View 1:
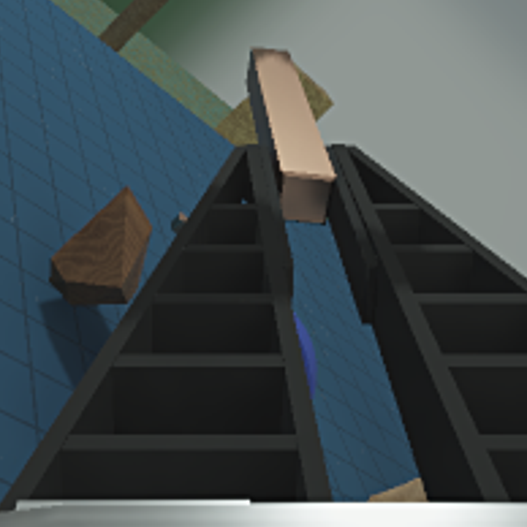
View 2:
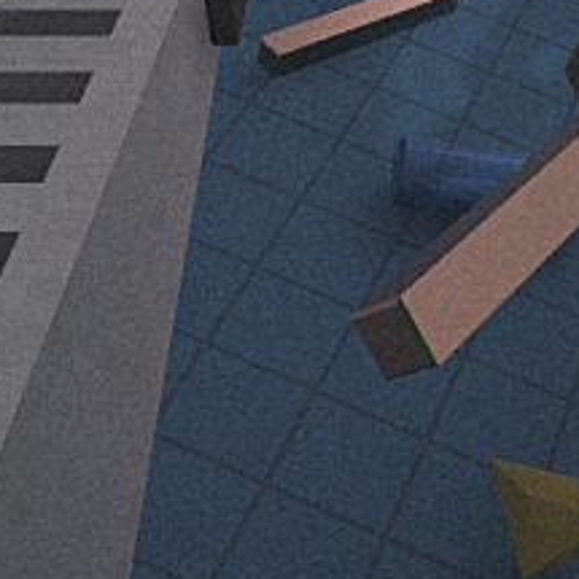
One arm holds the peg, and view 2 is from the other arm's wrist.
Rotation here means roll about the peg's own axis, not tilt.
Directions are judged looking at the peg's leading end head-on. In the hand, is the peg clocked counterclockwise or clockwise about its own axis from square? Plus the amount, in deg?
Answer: 7° counterclockwise

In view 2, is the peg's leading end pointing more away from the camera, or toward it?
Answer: toward
